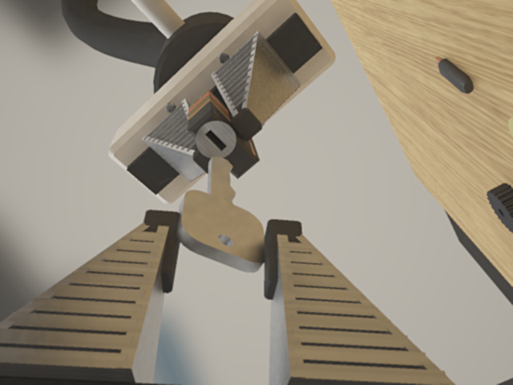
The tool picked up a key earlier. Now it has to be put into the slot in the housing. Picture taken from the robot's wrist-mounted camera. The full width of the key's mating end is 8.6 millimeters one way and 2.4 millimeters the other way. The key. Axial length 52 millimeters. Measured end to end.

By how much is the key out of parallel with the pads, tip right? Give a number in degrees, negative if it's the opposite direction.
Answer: -3
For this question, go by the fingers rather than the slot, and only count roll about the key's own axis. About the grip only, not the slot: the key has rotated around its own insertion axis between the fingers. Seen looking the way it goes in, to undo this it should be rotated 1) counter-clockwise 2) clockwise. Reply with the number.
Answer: 1
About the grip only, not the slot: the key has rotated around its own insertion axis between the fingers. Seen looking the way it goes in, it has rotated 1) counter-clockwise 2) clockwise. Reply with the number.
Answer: 2
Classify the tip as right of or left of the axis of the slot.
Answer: Right
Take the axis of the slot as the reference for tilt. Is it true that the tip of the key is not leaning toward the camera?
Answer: No
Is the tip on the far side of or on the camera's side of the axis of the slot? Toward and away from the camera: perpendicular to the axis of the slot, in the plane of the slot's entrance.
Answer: Far side
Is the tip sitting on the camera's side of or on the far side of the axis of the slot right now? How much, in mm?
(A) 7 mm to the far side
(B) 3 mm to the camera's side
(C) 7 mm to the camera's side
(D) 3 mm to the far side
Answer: D
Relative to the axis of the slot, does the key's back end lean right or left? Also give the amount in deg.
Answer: Left, 3°
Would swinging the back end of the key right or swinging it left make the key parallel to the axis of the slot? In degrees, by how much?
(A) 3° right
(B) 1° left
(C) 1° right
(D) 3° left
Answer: A
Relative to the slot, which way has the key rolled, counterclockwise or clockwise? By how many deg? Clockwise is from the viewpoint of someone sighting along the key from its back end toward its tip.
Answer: Counterclockwise, 21°
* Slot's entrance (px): (216, 140)
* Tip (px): (221, 161)
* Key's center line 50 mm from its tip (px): (222, 251)
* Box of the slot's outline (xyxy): [204, 129, 227, 151]
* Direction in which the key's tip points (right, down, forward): [-0.07, -0.49, 0.87]
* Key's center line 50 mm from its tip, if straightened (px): (234, 243)
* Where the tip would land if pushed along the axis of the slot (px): (219, 147)
